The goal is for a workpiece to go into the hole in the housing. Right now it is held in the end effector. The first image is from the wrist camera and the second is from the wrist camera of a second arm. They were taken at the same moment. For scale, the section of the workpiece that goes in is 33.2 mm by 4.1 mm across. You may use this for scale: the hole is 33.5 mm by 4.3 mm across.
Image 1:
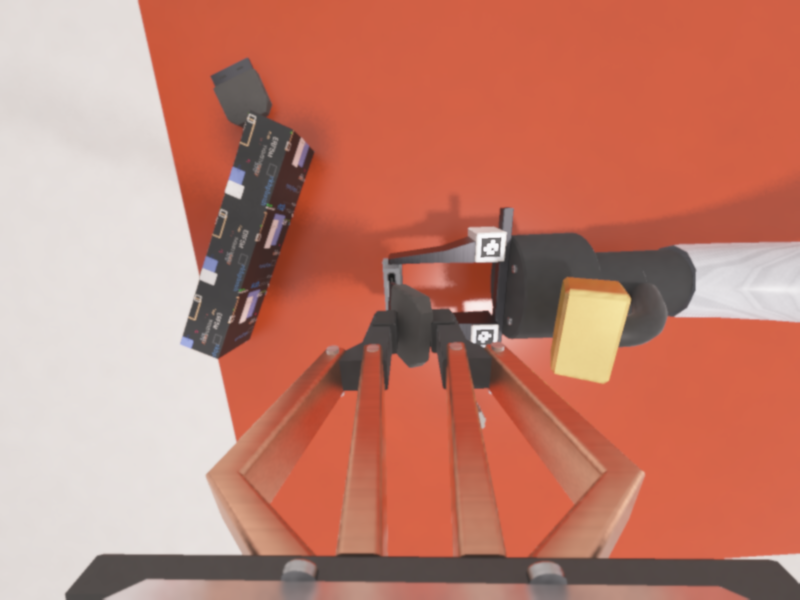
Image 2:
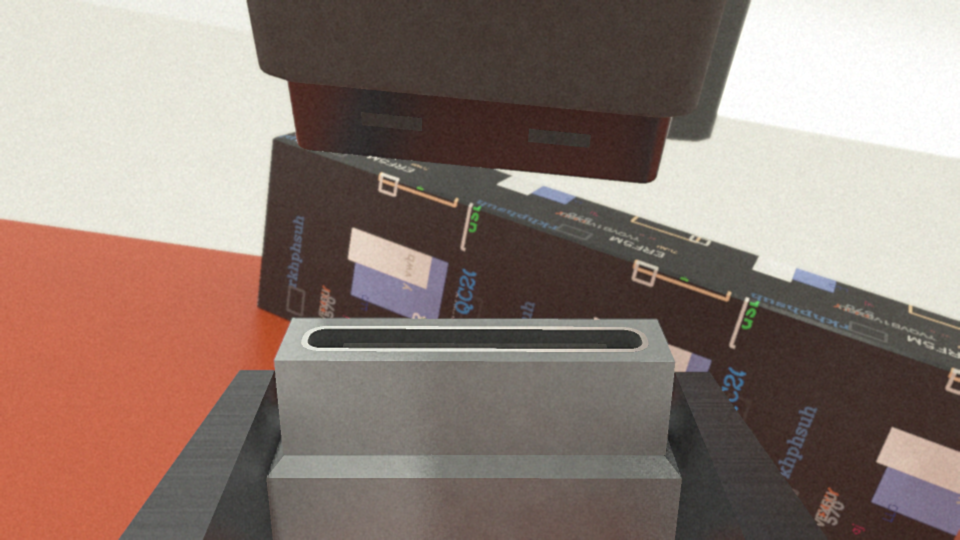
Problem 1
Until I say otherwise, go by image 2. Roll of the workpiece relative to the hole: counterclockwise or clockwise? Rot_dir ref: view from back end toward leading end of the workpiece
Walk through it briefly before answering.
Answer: Across its leading end, its midline runs from (299, 136) to (656, 172)
Matched to the hole, that would run from (295, 149) to (655, 158)
So it's rolled about 6° clockwise
Answer: clockwise
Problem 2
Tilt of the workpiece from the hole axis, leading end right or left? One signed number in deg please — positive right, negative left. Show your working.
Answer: Leading end at (476, 154)
10 mm back along its center line: (479, 63)
If it were straight, that would be at (477, 42)
The difference has a component of 2.7 px right
At about 11.69 px/mm, that's 2.7 / 11.69 = 0.2 mm
Its back end leans asin(0.2 / 10) = 1° that way, so its leading end points left
Answer: -1
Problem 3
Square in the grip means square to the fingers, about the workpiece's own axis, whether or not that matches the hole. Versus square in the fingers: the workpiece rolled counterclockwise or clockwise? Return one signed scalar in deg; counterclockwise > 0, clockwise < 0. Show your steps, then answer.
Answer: Across its leading end, its midline runs from (299, 136) to (656, 172)
Square in the fingers, that would run from (296, 148) to (655, 159)
So it's rolled about 6° clockwise
Answer: -6
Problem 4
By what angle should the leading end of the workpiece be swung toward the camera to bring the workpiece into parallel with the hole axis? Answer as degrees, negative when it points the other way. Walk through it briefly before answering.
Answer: If it were straight, the workpiece would be seen about 75° from end-on
It's seen about 48° from end-on
Its back end leans 75 - 48 = 27° toward the camera, so its leading end points away from the camera
Answer: 27
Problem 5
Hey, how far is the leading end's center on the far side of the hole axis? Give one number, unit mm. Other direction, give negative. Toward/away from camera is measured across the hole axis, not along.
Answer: 0.0
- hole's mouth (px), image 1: (392, 298)
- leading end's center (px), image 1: (390, 310)
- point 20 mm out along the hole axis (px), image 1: (390, 311)
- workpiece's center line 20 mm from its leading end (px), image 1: (406, 323)
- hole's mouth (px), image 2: (475, 339)
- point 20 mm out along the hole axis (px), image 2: (476, 144)
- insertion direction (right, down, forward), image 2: [-0.01, 0.92, 0.39]
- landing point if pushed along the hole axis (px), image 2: (475, 339)
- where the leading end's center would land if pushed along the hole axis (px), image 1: (392, 298)
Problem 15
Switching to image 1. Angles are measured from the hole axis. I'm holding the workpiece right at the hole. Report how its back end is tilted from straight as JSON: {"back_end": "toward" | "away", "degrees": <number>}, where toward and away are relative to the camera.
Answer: {"back_end": "toward", "degrees": 7}
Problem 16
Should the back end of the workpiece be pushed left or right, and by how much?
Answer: Left, 26°
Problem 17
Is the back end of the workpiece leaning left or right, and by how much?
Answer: Right, 26°
